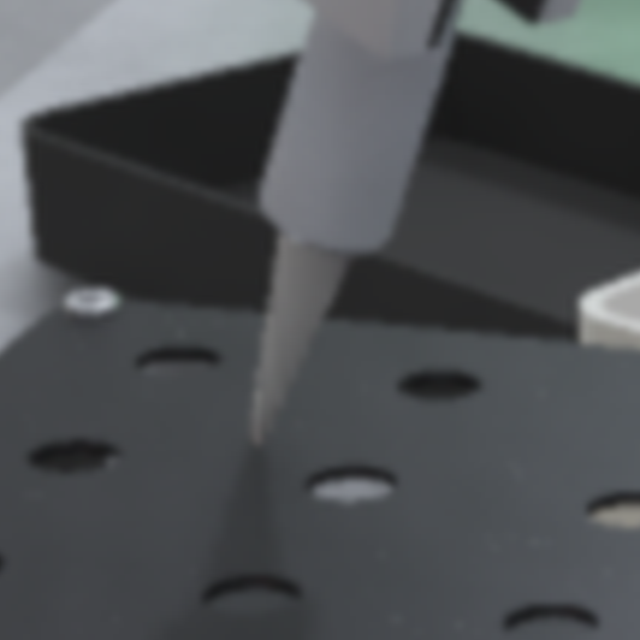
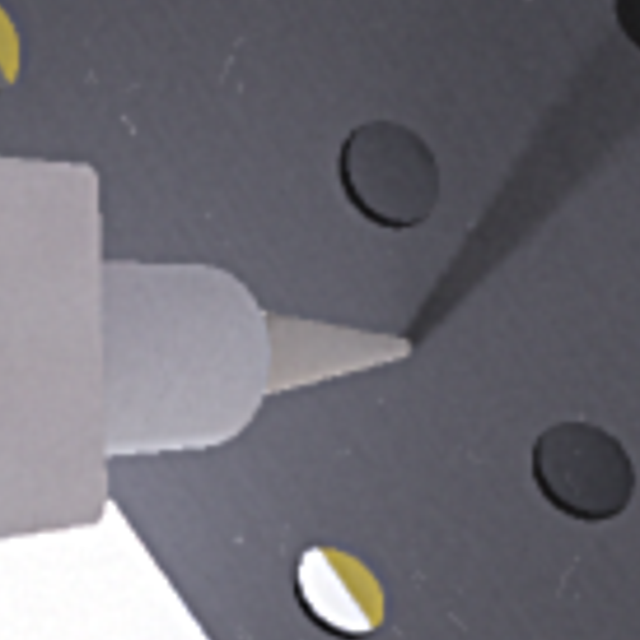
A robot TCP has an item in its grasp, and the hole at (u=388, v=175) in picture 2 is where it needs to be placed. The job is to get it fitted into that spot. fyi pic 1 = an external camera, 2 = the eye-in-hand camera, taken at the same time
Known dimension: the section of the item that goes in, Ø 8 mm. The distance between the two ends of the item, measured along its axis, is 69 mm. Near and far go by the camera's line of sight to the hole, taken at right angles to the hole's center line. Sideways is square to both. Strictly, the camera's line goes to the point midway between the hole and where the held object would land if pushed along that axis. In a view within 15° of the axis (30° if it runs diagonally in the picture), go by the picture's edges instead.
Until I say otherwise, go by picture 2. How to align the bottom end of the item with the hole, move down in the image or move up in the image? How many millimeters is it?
12 mm up
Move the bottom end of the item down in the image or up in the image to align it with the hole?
up
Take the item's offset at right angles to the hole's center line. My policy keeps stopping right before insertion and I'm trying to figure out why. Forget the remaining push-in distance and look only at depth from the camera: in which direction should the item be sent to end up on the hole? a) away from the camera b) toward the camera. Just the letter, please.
b
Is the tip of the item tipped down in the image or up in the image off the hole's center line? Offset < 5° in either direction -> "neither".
down
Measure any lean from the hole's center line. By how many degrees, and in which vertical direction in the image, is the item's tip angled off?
20° down
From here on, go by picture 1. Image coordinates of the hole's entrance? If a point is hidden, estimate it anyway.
(351, 482)
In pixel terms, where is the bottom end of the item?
(256, 439)
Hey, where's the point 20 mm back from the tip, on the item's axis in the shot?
(303, 285)
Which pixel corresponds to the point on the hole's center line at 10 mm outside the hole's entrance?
(345, 392)
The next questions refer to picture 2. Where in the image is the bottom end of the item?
(402, 348)
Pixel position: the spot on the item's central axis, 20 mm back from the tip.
(266, 353)
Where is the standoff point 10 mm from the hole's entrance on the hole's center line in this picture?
(332, 215)
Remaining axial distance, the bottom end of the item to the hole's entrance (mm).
0 mm
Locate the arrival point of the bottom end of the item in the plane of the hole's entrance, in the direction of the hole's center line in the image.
(404, 346)
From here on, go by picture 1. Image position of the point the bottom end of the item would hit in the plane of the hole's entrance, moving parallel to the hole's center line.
(256, 443)
